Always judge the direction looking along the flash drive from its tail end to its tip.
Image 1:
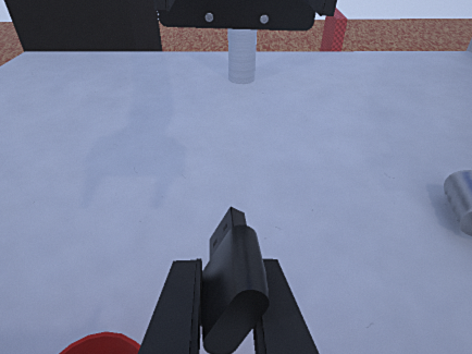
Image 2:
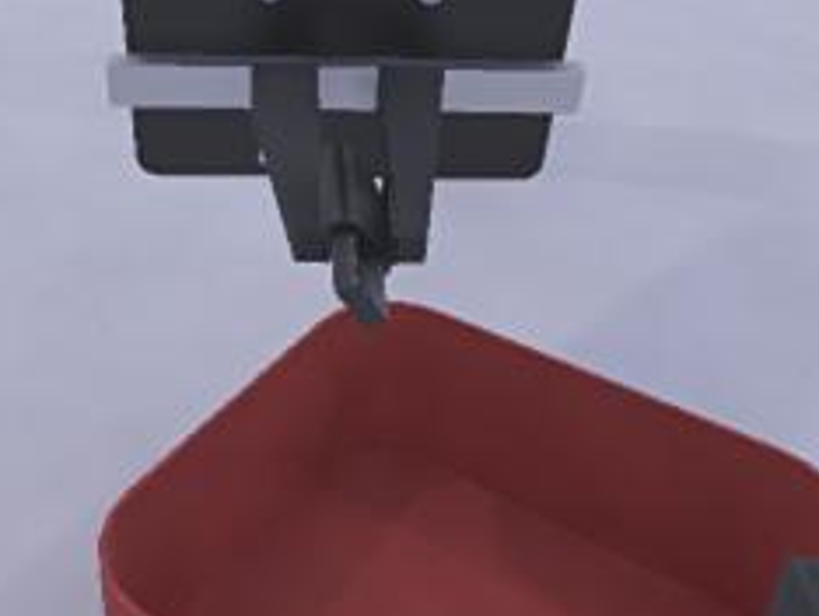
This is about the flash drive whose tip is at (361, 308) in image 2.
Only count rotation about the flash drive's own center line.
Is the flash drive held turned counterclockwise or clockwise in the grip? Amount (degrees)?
Clockwise, 29.9°
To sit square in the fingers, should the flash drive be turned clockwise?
No
